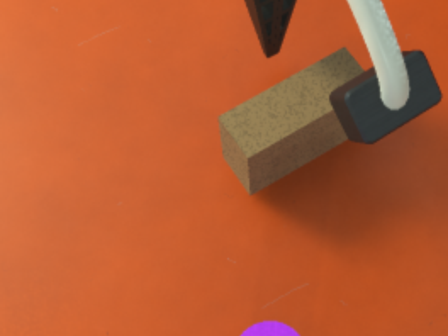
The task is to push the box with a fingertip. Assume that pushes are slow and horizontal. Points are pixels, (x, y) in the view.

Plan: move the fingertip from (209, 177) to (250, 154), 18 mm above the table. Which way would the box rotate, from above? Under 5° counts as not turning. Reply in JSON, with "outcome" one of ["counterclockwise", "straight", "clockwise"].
{"outcome": "straight"}
